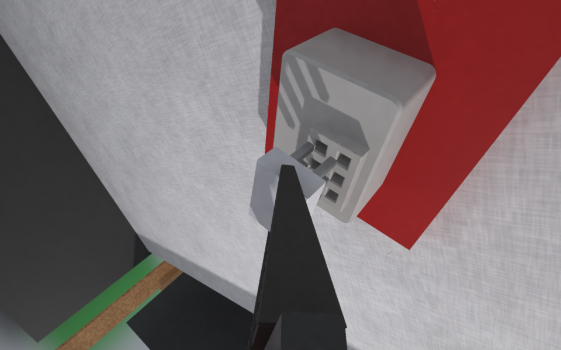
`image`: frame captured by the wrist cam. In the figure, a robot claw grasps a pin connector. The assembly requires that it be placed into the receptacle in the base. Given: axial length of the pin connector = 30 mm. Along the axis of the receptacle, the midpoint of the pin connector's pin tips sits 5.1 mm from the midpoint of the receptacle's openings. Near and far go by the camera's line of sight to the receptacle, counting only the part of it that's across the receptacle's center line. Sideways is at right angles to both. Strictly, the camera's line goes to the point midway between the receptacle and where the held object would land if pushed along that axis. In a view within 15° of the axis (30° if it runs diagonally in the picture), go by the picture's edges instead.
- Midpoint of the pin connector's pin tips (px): [314, 171]
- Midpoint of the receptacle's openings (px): [325, 172]
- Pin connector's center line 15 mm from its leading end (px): [295, 188]
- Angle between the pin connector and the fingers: 39°
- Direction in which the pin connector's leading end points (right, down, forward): [0.63, -0.51, 0.59]
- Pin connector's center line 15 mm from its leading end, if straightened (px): [295, 189]
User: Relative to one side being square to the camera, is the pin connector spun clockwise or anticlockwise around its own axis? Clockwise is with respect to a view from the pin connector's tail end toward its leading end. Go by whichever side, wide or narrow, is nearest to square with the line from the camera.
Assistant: Anticlockwise
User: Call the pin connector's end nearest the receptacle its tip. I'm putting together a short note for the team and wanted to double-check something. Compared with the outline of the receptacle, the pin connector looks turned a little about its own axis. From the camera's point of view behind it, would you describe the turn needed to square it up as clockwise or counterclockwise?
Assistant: Counterclockwise
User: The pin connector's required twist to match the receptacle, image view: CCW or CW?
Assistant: CCW
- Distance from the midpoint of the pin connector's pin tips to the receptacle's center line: 4.1 mm
